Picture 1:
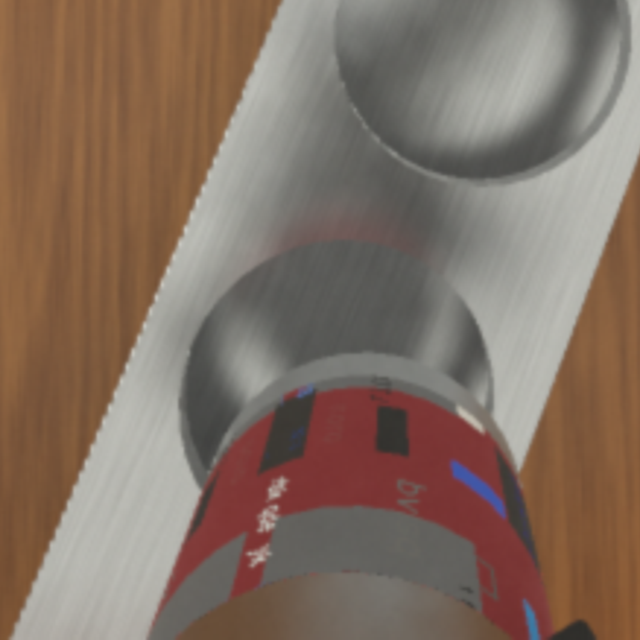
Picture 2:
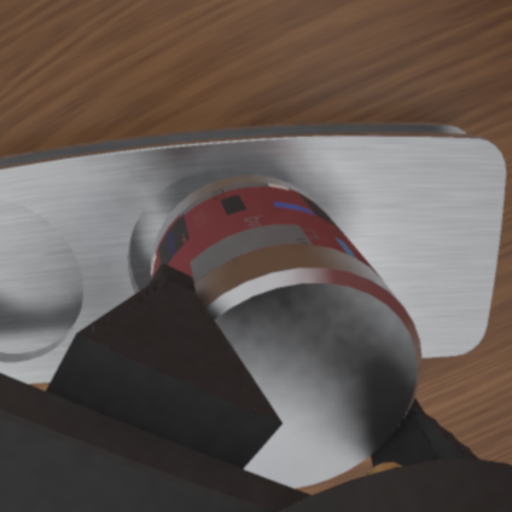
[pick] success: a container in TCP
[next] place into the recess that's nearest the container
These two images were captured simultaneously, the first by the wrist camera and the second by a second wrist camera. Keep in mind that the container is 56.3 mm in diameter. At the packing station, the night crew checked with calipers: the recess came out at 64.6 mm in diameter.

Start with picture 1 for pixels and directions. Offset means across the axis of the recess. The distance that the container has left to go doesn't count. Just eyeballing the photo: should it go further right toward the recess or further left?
It should go further left.
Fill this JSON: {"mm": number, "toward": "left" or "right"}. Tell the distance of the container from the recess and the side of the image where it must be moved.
{"mm": 4.2, "toward": "left"}
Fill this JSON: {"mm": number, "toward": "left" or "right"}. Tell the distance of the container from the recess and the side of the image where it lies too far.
{"mm": 4.2, "toward": "right"}
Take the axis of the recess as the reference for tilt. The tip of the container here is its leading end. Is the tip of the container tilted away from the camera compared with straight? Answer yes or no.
no
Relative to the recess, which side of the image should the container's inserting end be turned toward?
Left
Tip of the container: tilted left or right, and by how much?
Right by 5°
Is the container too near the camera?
No
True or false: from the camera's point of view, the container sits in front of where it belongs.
False
